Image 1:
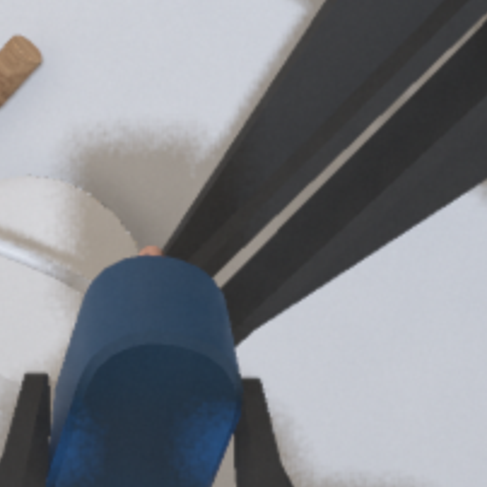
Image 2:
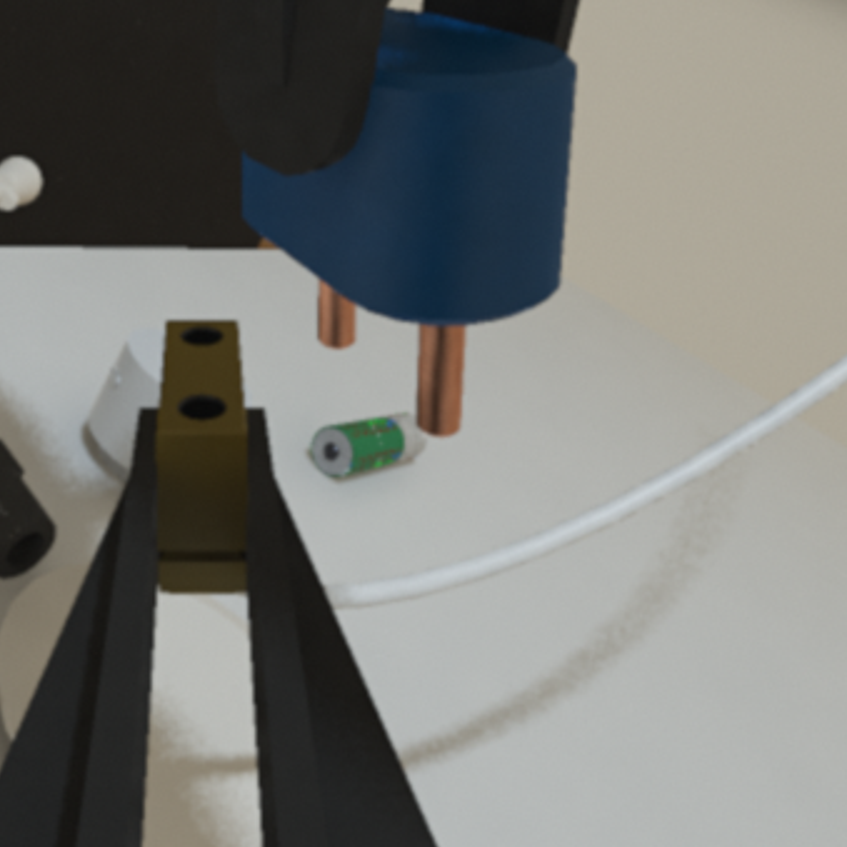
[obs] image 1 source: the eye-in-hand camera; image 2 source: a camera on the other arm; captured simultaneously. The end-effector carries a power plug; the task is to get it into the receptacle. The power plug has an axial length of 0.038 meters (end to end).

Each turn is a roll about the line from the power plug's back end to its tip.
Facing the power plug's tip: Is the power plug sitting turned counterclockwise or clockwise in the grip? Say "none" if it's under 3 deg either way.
counterclockwise
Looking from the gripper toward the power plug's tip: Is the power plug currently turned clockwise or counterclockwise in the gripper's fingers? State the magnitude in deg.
16 deg clockwise
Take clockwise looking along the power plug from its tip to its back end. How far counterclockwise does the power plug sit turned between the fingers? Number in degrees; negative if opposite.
16
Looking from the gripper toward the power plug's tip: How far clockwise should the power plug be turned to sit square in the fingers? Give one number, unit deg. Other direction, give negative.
-16
